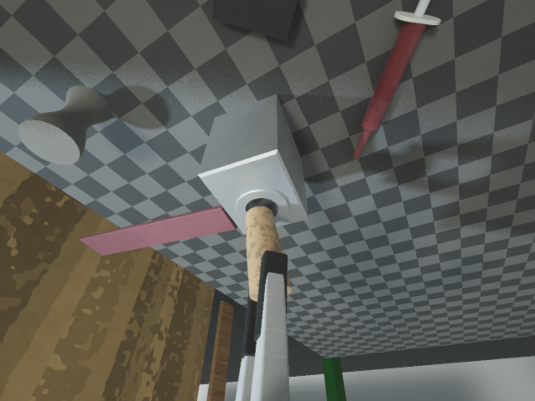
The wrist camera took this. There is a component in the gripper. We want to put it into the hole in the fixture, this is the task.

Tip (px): (258, 215)
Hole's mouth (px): (262, 209)
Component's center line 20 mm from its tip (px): (264, 249)
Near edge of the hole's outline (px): (262, 198)
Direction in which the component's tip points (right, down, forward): [-0.14, -0.75, 0.65]
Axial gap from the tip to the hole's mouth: 1.2 mm
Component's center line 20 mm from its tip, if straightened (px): (257, 248)
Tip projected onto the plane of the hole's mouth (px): (259, 213)
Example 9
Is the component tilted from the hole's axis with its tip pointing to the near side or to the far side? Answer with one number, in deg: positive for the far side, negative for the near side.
-2
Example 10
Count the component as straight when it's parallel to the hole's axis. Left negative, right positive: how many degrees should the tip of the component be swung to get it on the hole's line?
9°
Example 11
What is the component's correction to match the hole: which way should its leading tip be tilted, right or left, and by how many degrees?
Right, 9 degrees
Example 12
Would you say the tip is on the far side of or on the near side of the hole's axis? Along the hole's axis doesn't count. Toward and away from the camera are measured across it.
Far side
